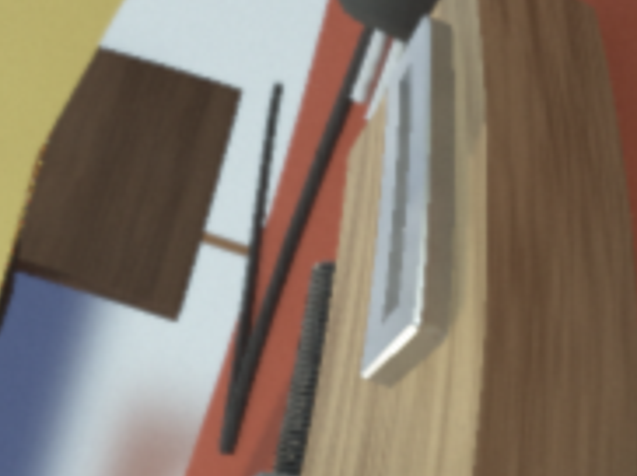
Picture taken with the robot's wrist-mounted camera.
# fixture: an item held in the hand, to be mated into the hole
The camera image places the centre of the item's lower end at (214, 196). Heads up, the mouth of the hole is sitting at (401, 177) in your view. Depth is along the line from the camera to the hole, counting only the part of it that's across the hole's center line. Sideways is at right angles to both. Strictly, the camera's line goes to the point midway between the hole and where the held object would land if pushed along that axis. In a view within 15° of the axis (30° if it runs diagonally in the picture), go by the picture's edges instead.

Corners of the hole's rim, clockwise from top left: (412, 59), (398, 306), (381, 323), (399, 79)
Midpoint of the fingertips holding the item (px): (7, 157)
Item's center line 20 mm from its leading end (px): (68, 151)
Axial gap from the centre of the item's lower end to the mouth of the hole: 19 mm
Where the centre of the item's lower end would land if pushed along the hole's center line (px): (350, 243)
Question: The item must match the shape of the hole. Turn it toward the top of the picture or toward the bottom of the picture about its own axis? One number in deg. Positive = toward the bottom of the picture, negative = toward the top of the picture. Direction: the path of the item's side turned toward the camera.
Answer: -1
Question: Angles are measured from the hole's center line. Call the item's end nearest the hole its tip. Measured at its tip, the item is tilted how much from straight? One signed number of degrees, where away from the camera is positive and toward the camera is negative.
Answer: -2°
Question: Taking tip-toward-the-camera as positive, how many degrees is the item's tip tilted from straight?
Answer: 2 degrees
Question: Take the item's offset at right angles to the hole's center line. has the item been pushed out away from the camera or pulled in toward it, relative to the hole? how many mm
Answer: pushed out away from the camera, 13 mm
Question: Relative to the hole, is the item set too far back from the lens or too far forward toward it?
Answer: Too far back from the lens, 13 mm.
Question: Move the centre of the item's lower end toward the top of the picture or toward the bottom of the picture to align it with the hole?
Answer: Up
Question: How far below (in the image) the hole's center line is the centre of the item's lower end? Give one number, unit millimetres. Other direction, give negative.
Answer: 10
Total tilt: 2 degrees
